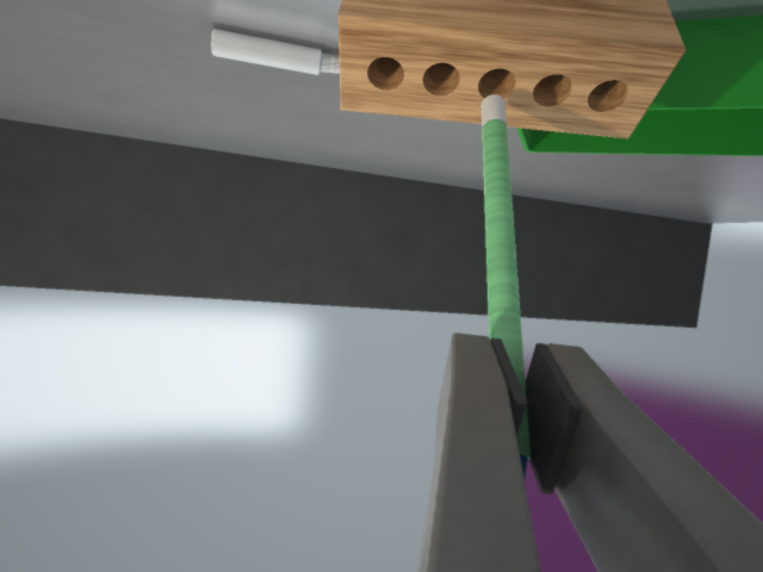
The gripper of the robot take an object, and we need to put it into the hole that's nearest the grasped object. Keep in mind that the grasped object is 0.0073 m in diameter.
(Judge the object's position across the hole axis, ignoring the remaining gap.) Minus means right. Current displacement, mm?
1.5 mm
